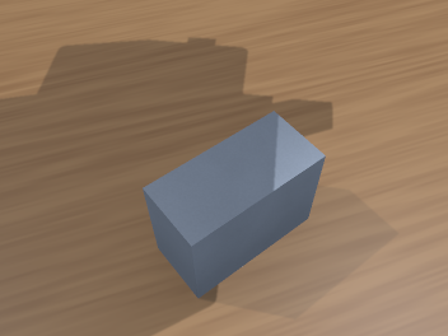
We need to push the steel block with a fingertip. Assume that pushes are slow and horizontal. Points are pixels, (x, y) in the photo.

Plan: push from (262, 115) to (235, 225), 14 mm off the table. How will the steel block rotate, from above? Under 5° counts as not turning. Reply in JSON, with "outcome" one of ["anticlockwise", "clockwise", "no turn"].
{"outcome": "clockwise"}
